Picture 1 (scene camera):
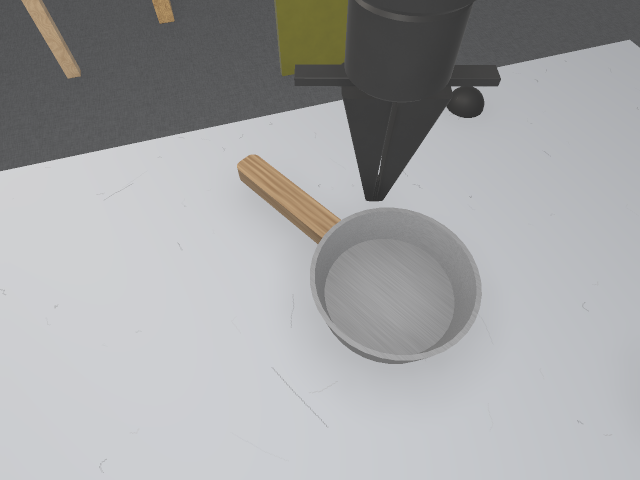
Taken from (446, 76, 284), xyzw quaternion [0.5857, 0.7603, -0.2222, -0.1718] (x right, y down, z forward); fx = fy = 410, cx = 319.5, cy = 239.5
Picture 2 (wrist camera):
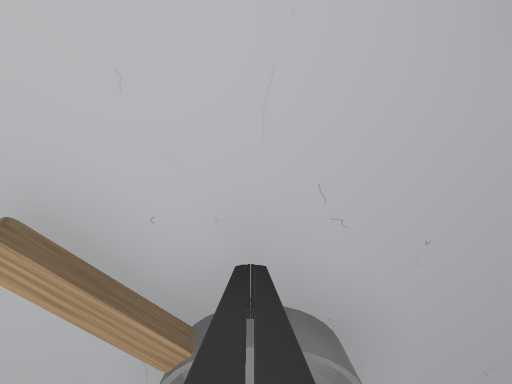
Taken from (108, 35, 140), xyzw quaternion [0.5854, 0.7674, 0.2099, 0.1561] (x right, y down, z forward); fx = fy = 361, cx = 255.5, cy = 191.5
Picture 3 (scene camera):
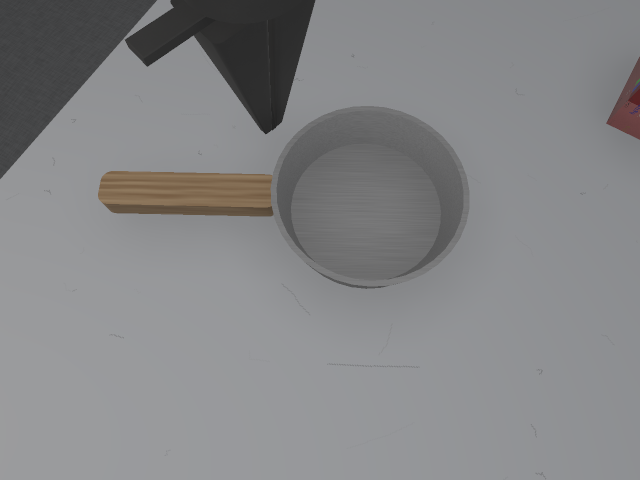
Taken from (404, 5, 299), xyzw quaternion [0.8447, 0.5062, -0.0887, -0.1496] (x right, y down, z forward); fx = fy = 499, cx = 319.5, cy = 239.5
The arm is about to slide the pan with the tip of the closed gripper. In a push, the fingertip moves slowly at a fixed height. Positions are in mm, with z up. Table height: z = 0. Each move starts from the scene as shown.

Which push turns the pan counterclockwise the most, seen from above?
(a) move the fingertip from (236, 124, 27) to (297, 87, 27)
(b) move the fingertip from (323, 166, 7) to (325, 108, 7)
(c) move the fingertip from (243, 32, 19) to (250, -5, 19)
(c)

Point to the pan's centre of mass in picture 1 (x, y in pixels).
(379, 280)
